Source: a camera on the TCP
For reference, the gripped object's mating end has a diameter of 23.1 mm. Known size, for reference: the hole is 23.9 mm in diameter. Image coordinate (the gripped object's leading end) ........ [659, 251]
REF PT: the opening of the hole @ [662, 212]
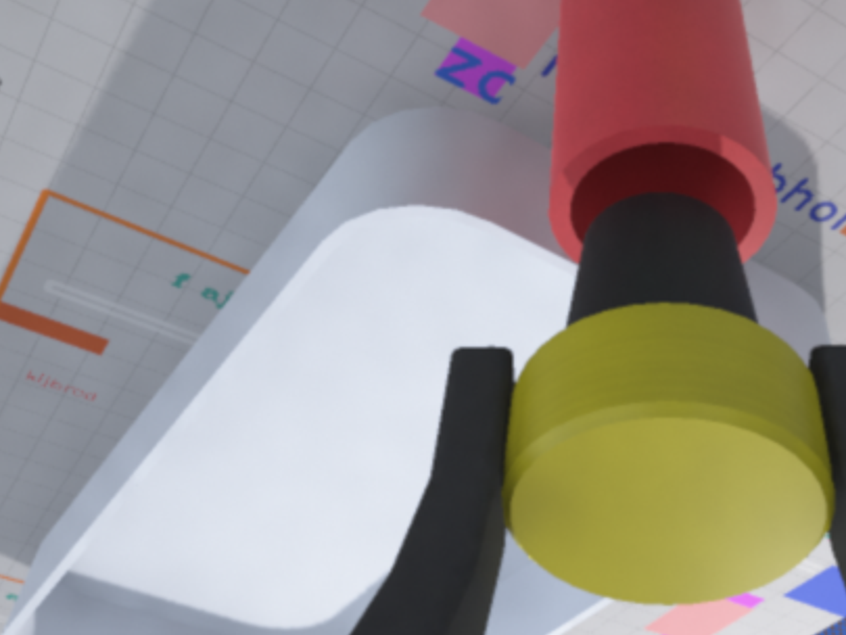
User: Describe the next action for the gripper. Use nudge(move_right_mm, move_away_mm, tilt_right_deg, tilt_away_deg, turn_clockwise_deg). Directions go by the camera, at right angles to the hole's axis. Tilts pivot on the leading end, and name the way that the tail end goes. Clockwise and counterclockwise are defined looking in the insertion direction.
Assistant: nudge(0.7, -2.0, 1, 4, 0)
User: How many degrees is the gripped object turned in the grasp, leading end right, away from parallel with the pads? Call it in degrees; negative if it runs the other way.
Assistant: 1
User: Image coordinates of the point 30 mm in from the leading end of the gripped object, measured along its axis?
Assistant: [665, 449]
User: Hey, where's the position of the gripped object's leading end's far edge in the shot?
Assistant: [662, 306]
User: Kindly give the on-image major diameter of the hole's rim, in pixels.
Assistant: 186 px
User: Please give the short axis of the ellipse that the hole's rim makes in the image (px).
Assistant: 133 px
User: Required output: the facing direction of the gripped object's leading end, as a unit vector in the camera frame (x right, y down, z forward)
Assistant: [0.02, -0.59, 0.81]
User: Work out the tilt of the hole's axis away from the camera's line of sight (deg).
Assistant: 44 deg
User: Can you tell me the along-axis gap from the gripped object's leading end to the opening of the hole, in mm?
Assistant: 5 mm
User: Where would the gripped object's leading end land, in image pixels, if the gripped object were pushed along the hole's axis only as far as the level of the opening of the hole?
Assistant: [657, 224]
